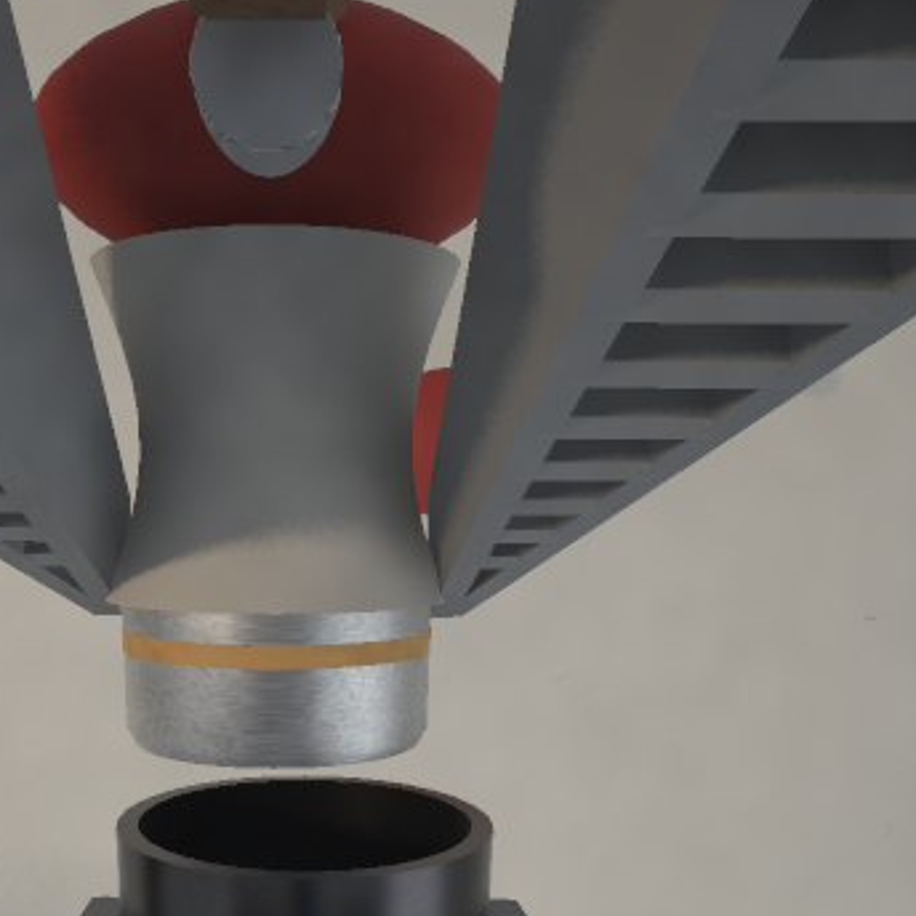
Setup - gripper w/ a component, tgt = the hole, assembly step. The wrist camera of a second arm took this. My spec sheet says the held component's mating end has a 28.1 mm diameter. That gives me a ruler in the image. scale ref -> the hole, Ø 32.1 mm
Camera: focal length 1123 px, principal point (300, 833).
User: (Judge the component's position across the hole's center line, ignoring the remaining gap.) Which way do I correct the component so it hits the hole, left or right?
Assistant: right
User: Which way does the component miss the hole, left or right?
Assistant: left
